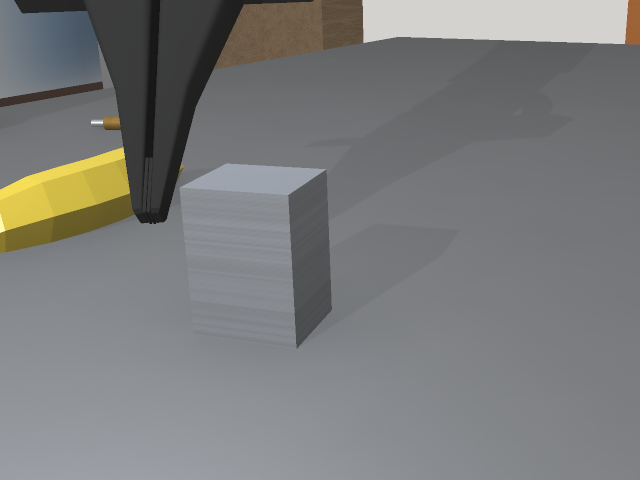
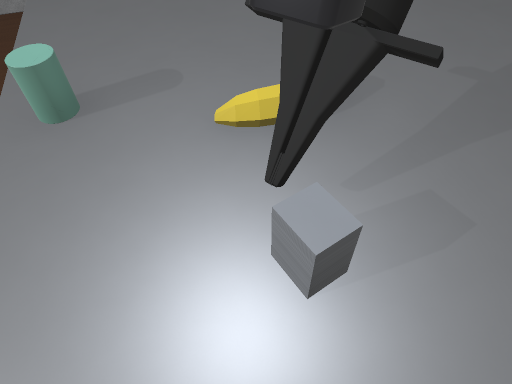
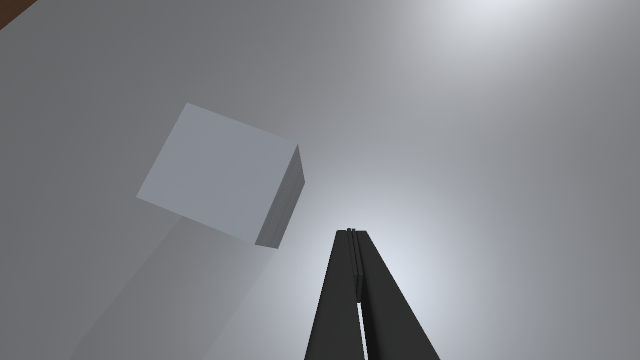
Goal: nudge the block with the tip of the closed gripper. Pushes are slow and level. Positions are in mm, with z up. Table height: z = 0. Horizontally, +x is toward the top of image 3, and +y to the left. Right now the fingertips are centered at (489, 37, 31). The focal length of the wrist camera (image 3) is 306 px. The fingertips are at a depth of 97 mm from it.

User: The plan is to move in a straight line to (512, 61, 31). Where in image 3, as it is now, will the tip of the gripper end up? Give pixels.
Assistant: (277, 172)

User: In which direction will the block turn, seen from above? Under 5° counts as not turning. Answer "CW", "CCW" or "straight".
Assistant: CCW

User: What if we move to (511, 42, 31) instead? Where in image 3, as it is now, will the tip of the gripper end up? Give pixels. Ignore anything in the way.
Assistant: (331, 176)

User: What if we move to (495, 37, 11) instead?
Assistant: (344, 228)

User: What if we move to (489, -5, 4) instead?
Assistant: (447, 244)

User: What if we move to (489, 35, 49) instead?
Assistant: (364, 238)

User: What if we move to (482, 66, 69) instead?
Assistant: (215, 272)
